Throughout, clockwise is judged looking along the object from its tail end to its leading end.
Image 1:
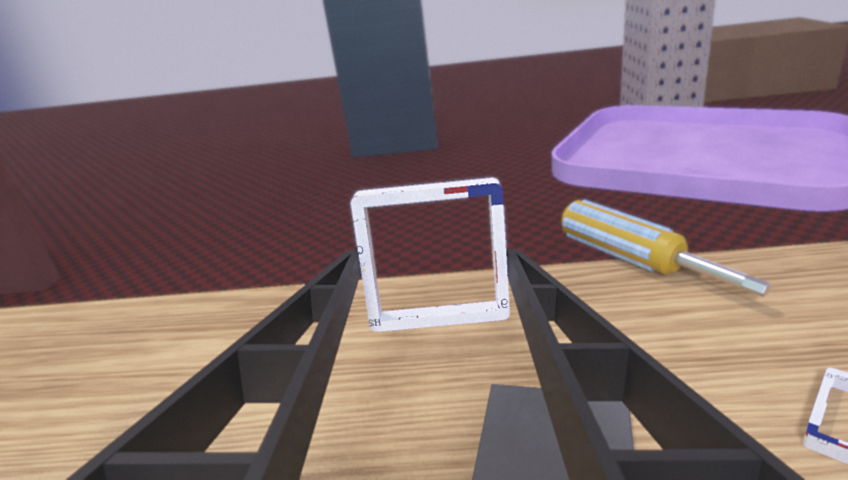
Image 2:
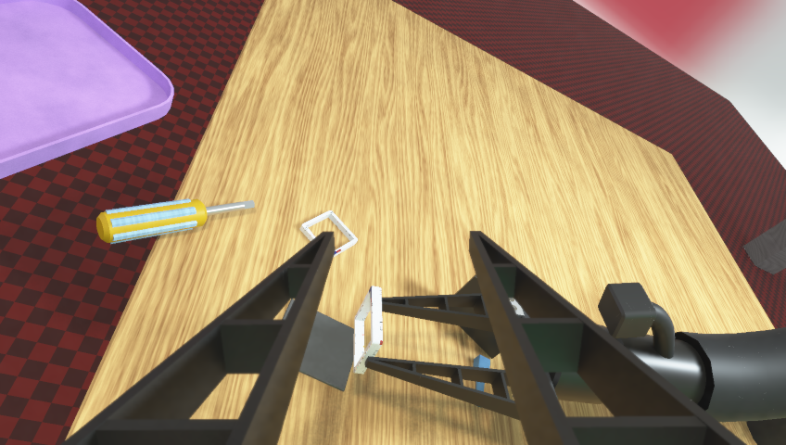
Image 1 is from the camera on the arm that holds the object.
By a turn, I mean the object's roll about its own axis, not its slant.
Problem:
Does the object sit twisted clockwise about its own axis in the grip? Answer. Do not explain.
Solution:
no
